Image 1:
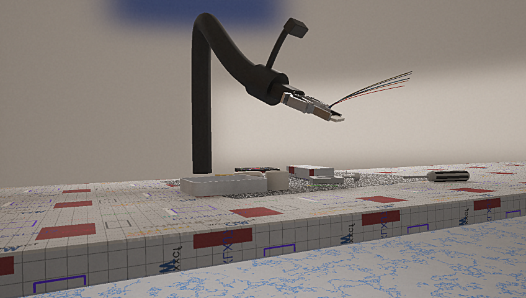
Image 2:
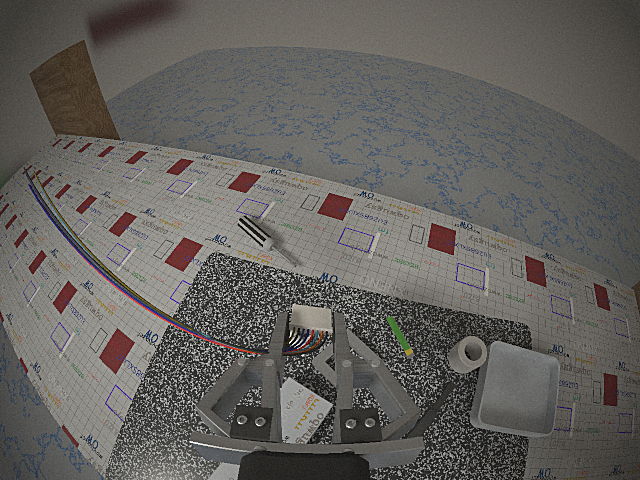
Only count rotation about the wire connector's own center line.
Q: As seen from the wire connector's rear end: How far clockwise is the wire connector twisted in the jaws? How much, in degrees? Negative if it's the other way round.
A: 9

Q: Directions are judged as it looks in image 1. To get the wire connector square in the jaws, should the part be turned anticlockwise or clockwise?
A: clockwise
